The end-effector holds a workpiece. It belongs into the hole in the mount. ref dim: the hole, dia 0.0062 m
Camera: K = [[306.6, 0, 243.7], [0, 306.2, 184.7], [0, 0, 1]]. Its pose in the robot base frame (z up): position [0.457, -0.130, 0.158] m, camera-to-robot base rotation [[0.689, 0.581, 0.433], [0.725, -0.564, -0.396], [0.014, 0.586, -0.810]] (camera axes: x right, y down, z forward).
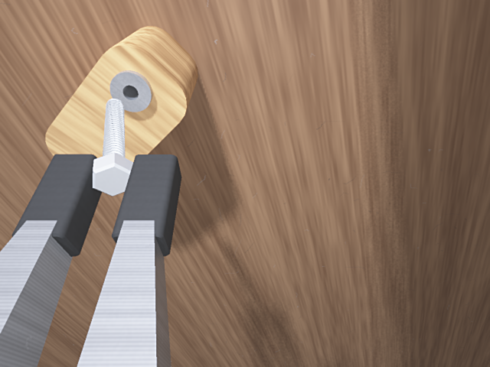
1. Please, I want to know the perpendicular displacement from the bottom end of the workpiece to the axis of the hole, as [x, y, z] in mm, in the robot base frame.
[1.1, -1.9, 0.0]
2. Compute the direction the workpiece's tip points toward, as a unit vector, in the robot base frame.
[-0.25, -0.15, -0.96]
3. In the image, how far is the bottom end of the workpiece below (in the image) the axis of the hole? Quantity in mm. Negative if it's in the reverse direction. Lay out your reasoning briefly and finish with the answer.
Tip at [115, 105], hole at [130, 92]
Gap along the axis ≈ 19.6 mm
Pushed straight in, it lands at [130, 87]
Its miss has a component of 5.2 px up in the image
Scale that way ≈ 2.49 px/mm
Offset = 5.2 / 2.49 = 2.1 mm
=> -2.1
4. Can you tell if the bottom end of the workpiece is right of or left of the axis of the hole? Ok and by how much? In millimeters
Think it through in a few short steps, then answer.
Tip at [115, 105], hole at [130, 92]
Gap along the axis ≈ 19.6 mm
Pushed straight in, it lands at [130, 87]
Its miss has a component of 1.4 px right
Scale that way ≈ 2.46 px/mm
Offset = 1.4 / 2.46 = 0.6 mm
=> 0.6 mm right
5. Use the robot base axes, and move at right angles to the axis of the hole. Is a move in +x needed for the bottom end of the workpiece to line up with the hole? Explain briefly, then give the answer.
Move right ≈ -0.6 mm, along [0.69, 0.72, 0.00]
Move down in the image ≈ 2.1 mm, along [0.72, -0.69, 0.00]
x: -0.6 × 0.69 + 2.1 × 0.72 = 1.1 mm
=> yes
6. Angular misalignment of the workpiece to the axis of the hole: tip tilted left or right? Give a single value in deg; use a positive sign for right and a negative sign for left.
-16
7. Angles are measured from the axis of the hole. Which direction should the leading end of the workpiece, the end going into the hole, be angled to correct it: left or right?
right
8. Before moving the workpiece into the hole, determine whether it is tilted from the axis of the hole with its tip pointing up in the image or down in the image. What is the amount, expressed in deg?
5 degrees up
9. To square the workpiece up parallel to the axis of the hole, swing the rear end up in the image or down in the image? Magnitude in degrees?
5 degrees up
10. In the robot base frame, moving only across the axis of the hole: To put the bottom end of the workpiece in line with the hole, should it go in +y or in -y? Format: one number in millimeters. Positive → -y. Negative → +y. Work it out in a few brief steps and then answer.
Move right ≈ -0.6 mm, along [0.69, 0.72, 0.00]
Move down in the image ≈ 2.1 mm, along [0.72, -0.69, 0.00]
y: -0.6 × 0.72 + 2.1 × -0.69 = -1.9 mm
=> +1.9
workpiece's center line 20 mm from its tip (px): [114, 134]
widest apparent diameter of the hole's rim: 17 px
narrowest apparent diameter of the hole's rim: 13 px
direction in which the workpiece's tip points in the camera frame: [-0.29, -0.62, 0.72]
